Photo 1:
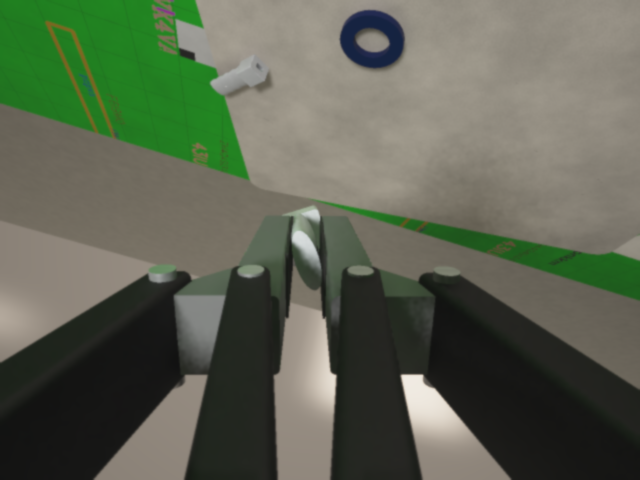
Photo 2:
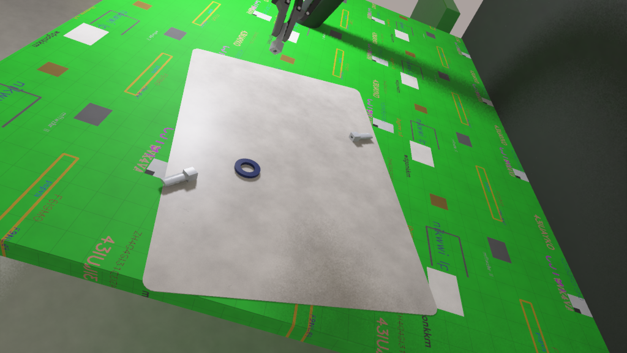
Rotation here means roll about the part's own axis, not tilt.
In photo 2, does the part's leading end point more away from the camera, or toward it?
Toward
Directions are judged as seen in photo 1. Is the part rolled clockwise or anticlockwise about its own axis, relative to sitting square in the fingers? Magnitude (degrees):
Anticlockwise, 18°
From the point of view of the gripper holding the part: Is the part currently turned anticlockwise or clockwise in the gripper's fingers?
Anticlockwise
